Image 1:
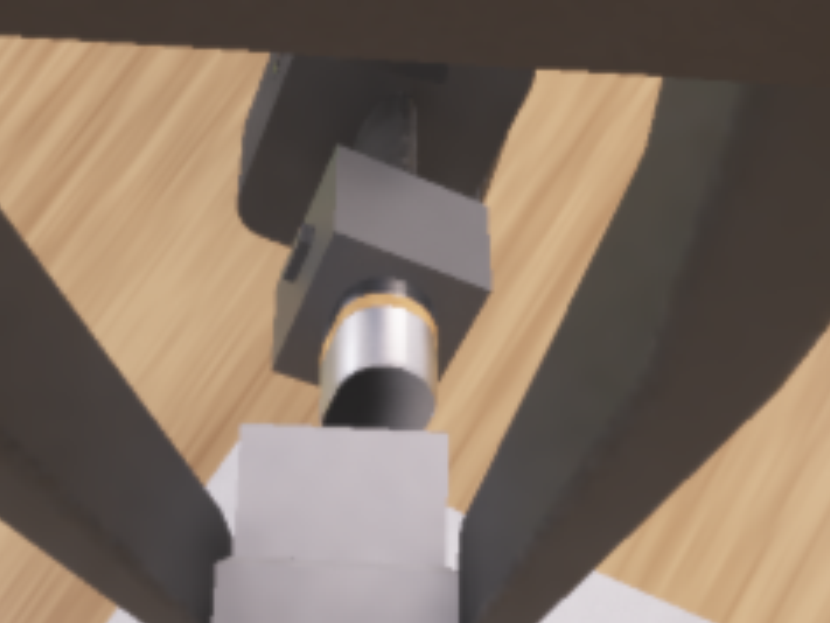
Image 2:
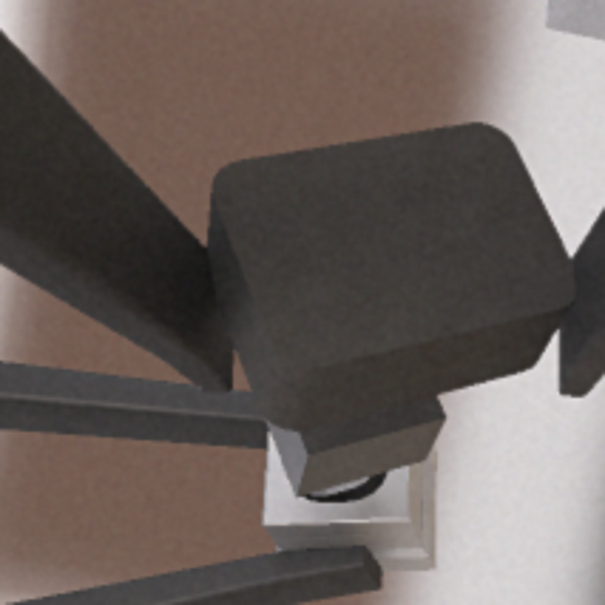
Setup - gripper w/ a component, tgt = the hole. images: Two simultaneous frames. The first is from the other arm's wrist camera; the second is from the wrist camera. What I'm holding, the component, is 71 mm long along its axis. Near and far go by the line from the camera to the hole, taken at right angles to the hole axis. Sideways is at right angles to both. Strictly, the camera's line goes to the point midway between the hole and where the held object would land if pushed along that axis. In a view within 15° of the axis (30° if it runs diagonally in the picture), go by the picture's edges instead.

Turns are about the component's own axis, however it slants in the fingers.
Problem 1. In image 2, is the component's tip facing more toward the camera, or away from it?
away
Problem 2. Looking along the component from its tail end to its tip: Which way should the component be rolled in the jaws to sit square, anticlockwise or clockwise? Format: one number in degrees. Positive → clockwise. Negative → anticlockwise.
23
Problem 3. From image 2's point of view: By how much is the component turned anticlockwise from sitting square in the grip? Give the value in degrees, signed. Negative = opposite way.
23
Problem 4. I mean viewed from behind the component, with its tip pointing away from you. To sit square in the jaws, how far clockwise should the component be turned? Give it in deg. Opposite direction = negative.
23
